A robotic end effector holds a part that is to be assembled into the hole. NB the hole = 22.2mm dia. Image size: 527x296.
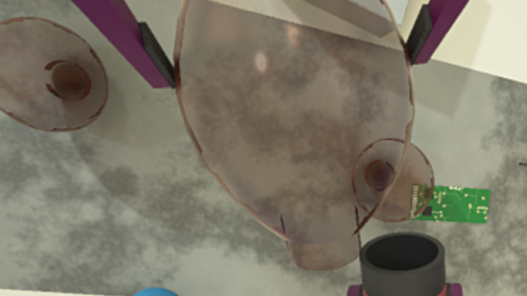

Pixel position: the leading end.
(325, 252)
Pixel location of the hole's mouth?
(402, 251)
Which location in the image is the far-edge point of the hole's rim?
(398, 234)
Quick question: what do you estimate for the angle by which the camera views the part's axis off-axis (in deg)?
61
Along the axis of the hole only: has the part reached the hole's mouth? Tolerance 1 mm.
Yes
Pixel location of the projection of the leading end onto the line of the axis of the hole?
(402, 250)
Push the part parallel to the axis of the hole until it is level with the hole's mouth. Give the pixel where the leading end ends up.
(325, 253)
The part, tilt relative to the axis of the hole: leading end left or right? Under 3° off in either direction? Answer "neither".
neither
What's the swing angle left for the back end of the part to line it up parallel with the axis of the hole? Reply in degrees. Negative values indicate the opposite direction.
1
